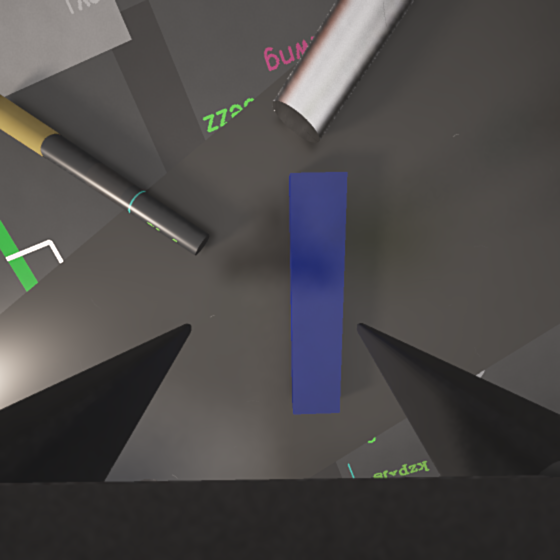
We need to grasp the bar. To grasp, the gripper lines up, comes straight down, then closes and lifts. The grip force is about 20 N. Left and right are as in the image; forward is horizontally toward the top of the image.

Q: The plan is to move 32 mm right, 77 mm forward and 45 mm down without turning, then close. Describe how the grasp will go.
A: It's held firmly, and lifts cleanly.

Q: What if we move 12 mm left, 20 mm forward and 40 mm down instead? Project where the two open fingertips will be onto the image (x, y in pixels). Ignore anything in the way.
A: [189, 273] and [321, 273]

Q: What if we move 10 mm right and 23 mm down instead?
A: [219, 312] and [361, 311]

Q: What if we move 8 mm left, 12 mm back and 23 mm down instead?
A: [191, 331] and [331, 330]

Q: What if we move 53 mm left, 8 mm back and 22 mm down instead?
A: [112, 326] and [254, 326]
